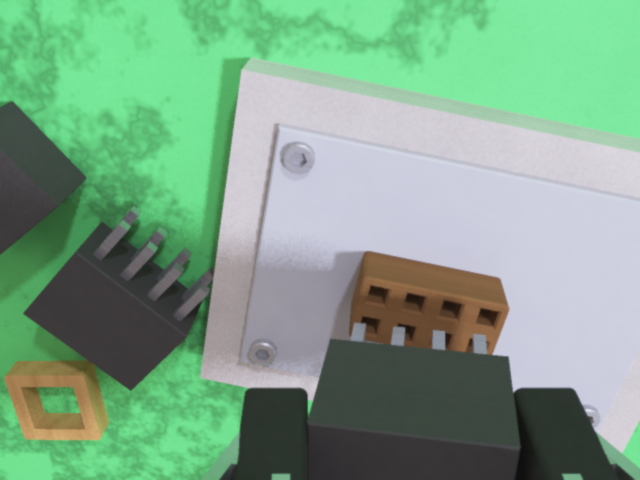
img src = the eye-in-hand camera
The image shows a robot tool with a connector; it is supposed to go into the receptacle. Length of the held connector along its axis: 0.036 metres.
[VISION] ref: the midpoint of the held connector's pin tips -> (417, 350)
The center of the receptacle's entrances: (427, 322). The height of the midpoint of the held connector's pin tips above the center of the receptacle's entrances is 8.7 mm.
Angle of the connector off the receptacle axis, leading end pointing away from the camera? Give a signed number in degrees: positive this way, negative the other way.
2
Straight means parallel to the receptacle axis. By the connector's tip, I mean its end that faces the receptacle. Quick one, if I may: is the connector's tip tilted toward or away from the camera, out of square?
Away
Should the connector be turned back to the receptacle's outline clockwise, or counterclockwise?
clockwise
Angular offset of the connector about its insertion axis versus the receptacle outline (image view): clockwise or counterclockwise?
counterclockwise
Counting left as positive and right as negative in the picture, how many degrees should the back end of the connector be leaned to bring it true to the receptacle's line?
-5°
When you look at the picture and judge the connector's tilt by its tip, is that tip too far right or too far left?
The tip is too far right.
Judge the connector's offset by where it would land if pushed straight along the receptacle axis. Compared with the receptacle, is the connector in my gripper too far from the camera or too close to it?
It's too far from the camera.
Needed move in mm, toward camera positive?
0.7 mm
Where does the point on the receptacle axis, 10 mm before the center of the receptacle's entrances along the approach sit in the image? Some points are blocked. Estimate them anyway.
(430, 350)
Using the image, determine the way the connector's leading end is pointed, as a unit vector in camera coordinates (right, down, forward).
[0.17, -0.43, 0.89]
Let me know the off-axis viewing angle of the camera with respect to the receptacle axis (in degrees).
34
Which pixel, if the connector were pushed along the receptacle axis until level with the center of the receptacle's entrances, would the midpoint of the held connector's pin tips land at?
(415, 326)
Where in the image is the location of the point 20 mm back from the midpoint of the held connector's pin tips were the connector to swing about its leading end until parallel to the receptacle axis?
(422, 416)
